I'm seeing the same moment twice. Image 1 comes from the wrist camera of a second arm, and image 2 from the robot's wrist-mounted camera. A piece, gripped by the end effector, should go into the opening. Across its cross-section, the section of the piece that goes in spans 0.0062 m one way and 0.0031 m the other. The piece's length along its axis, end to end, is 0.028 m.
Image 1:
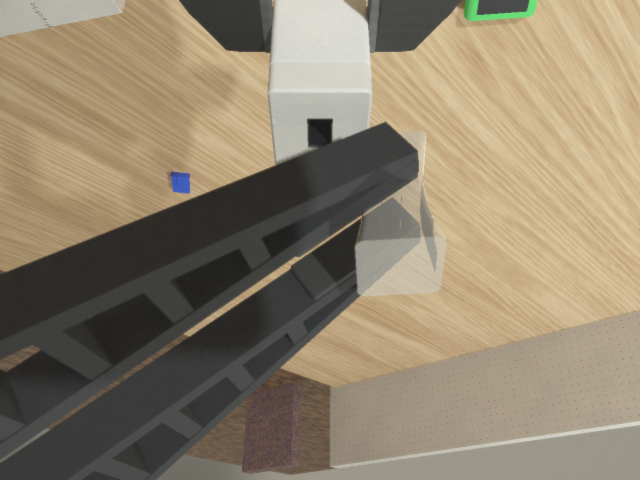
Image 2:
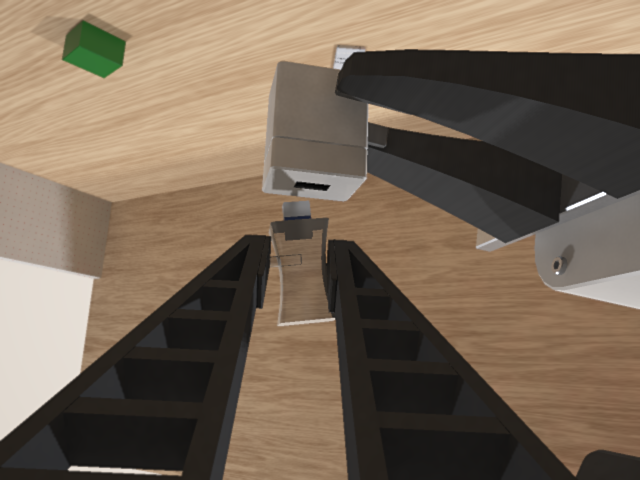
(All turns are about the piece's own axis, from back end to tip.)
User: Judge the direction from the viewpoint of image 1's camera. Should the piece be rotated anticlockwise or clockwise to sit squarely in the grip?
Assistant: Anticlockwise
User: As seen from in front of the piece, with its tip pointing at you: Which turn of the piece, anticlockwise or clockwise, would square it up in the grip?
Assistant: Clockwise
